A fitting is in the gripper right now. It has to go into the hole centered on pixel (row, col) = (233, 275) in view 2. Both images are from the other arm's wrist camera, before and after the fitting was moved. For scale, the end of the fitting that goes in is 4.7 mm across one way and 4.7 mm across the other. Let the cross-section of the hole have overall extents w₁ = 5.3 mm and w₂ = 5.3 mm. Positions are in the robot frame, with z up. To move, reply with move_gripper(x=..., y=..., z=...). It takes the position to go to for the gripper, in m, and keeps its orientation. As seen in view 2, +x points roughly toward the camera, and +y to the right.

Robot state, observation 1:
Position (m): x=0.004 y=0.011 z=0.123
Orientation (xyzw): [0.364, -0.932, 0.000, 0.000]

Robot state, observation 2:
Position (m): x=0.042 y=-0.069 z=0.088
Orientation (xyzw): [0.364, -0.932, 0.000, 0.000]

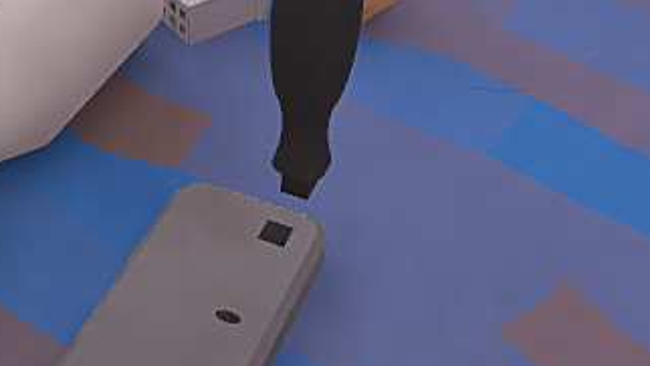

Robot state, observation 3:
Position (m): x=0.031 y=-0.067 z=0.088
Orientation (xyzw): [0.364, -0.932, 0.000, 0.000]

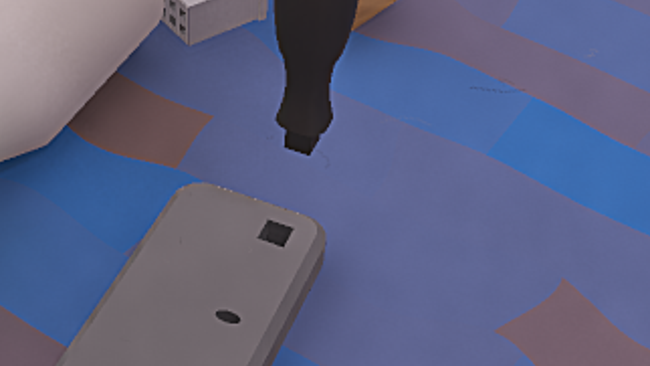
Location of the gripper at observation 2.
x=0.042 y=-0.069 z=0.088
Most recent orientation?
[0.364, -0.932, 0.000, 0.000]
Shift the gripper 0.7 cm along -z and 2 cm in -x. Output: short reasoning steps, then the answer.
Now at x=0.031 y=-0.067 z=0.088
Move by x=-0.020 y=0.000 z=-0.007
x: 0.031 - 0.020 = 0.011
y: -0.067 + 0.000 = -0.067
z: 0.088 - 0.007 = 0.081
So: move_gripper(x=0.011, y=-0.067, z=0.081)
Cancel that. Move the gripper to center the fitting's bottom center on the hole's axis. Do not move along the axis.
move_gripper(x=0.031, y=-0.070, z=0.088)
